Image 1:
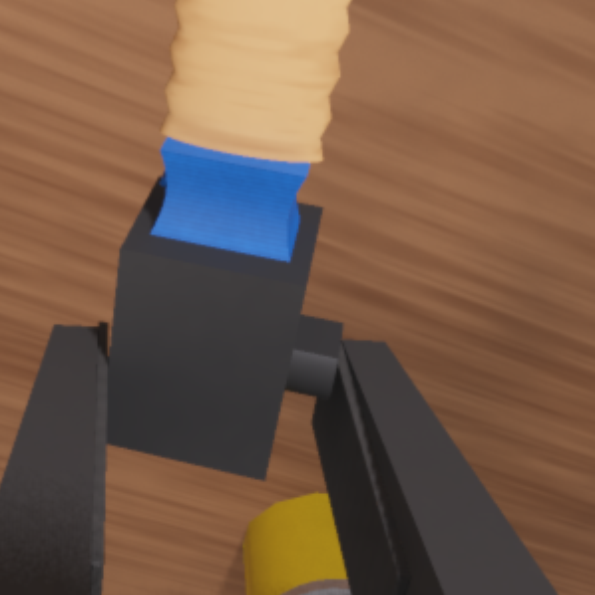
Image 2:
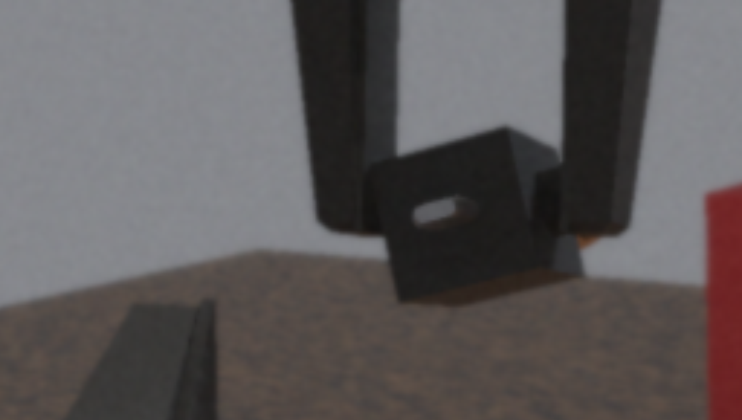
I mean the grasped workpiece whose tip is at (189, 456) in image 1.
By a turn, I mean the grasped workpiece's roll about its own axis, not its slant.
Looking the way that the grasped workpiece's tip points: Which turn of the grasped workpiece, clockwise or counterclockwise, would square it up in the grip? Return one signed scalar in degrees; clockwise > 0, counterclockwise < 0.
-14
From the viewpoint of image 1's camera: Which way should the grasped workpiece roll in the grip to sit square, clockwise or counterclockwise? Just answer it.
Counterclockwise
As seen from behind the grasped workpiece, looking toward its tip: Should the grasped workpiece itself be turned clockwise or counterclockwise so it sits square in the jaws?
Counterclockwise
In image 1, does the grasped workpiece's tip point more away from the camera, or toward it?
Away
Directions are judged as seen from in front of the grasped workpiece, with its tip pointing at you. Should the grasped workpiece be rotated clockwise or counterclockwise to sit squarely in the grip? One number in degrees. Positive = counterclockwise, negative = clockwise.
-14
